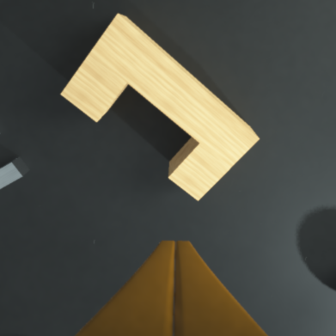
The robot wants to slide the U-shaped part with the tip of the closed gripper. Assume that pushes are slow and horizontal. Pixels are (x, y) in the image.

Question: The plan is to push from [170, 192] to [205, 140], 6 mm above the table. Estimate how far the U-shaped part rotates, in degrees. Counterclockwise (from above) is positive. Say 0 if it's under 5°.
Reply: 27

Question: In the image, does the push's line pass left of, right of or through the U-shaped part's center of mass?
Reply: Right of it

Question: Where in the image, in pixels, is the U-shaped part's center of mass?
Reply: [168, 105]

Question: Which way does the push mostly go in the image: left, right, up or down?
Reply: up
